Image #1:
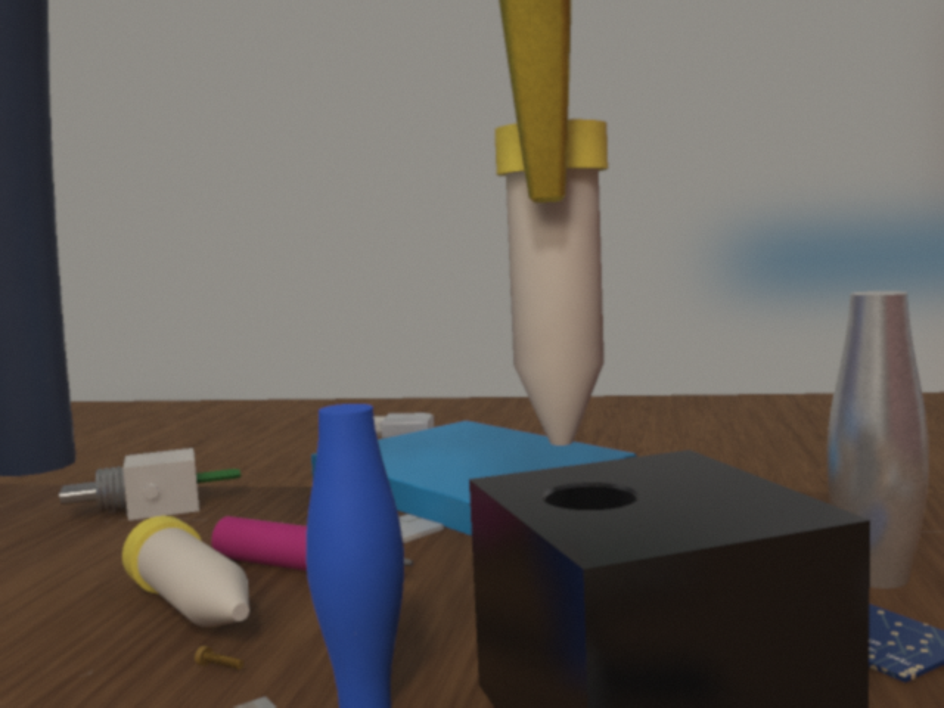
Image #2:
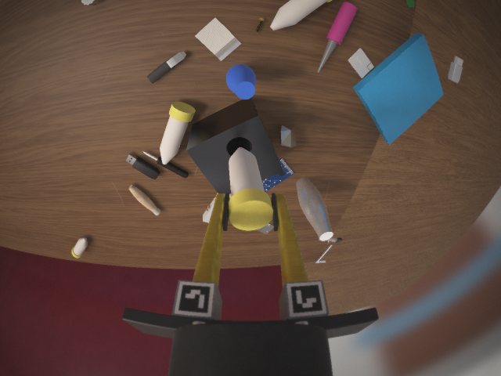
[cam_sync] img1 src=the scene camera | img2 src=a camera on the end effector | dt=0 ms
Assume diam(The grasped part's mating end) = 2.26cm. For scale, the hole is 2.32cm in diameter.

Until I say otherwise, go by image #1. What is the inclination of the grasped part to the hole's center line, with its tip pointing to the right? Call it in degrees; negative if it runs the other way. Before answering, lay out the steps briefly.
Tip at [561, 442]
50 mm back along its center line: [554, 244]
If it were straight, that would be at [554, 244]
The difference has a component of 0.0 px to the left
At about 4.08 px/mm, that's 0.0 / 4.08 = 0.0 mm
Its tail end leans asin(0.0 / 50) = 0° that way
=> 0
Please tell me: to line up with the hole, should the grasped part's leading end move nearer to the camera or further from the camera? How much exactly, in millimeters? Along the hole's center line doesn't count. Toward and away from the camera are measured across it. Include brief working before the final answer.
Image #1: tip at [561, 442], hole at [590, 495]
Image #2: tip at [240, 149], hole at [239, 148]
Let g be the gap along the axis, d the offset away from image #1's camera, and s the offset to the right in image #1
s ≈ -6.8 mm
In image #1 it looks 13.3 mm out along the axis: 0.96 g + 0.28 d = 13.3
In image #2 it looks 1.0 mm across the axis (right is positive): 0.99 d - 0.11 s = 1.0
Solving: g = 13.8 mm, d = 0.3 mm
=> Nearer, 0.3 mm
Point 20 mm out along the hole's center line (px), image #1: [587, 418]
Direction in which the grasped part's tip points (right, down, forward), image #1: [0.05, 0.99, 0.13]
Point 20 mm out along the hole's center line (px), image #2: [241, 160]
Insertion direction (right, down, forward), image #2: [-0.12, -0.65, 0.75]
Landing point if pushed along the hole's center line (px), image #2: [239, 142]
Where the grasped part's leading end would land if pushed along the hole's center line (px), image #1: [563, 495]
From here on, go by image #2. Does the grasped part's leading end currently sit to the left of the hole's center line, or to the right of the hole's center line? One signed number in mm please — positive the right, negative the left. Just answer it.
1.0
